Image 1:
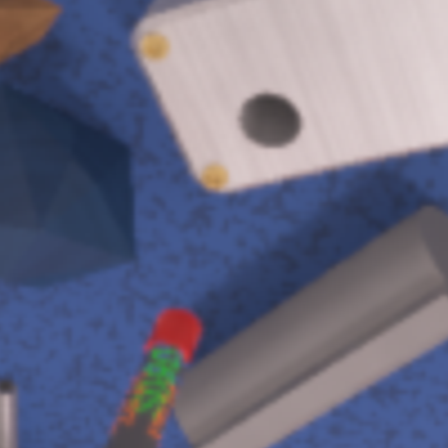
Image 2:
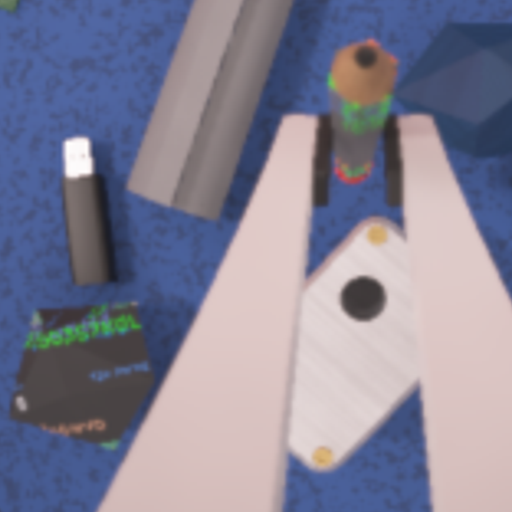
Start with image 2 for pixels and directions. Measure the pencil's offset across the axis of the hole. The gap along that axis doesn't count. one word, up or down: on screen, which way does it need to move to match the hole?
down

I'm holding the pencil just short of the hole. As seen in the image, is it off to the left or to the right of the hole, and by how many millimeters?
To the left, 2.5 mm

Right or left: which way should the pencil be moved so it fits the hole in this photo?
right

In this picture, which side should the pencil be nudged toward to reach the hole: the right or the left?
It should be nudged toward the right.
